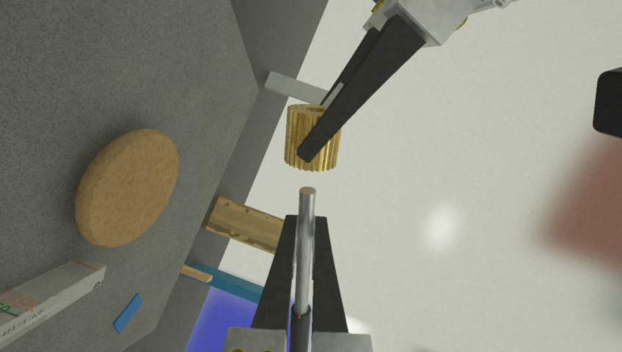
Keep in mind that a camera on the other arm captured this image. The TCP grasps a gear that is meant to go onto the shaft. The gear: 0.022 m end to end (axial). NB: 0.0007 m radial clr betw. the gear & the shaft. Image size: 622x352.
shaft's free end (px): (307, 190)
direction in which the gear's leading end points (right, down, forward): [-0.10, 0.90, 0.42]
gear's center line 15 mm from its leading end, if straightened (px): (312, 126)
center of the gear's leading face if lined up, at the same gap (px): (308, 169)
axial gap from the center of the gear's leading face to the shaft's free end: 9.6 mm
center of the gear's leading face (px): (310, 161)
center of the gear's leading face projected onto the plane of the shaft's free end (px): (309, 181)
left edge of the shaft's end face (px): (299, 190)
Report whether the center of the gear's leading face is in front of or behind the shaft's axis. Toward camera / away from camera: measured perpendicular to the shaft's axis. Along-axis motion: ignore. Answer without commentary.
behind
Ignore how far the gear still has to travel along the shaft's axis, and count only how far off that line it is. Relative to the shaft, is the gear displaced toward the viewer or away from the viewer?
Away from the viewer
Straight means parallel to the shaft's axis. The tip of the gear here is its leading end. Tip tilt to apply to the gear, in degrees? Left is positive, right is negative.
-3°
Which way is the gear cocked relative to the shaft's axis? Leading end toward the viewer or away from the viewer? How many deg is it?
1° toward
